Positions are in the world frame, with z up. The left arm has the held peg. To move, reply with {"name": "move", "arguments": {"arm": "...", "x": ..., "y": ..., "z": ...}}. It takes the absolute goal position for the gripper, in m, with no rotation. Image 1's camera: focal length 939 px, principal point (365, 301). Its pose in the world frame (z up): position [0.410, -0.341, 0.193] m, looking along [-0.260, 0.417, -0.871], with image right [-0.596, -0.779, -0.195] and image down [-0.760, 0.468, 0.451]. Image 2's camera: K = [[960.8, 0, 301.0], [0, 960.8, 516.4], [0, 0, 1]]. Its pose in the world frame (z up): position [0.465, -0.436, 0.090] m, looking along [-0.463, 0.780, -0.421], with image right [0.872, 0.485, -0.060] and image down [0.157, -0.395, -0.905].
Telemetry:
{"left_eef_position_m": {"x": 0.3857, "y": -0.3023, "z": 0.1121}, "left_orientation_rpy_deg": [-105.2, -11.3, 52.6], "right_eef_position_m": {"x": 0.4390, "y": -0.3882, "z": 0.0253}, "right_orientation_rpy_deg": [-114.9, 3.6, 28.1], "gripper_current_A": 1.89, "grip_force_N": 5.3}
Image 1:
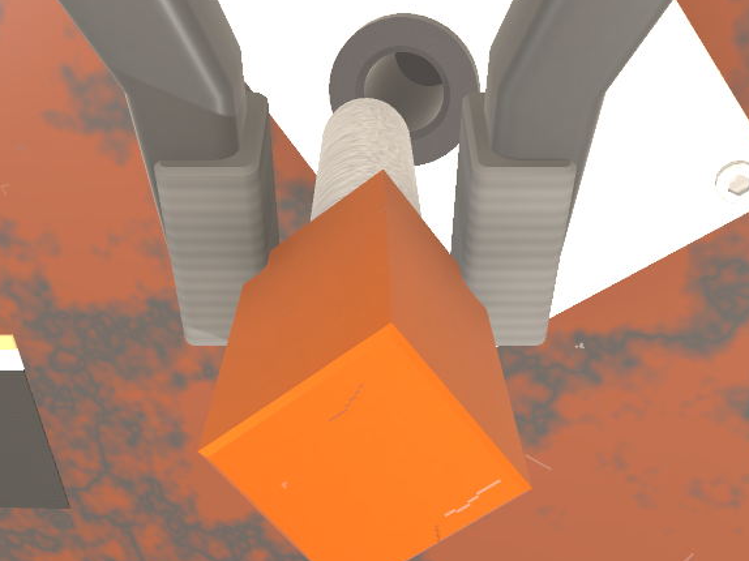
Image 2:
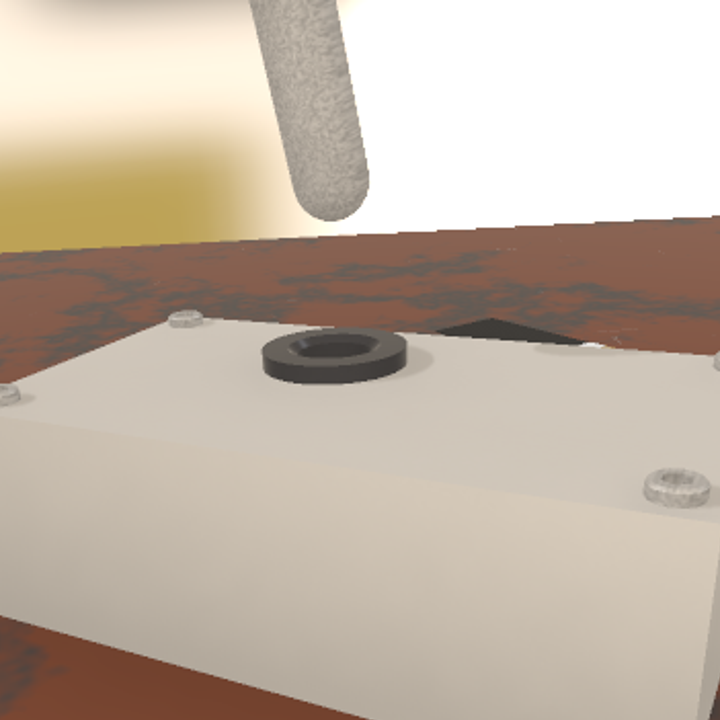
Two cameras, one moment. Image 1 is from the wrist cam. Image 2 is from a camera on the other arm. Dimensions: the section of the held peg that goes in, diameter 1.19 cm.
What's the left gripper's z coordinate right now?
0.1121
